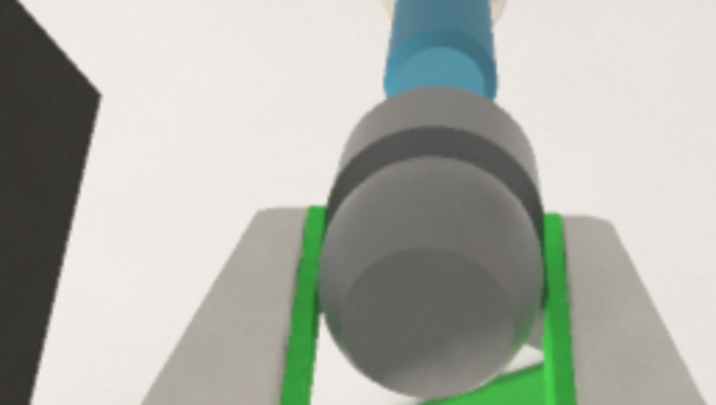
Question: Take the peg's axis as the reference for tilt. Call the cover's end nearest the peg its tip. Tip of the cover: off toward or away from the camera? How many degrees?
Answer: Away, 4°
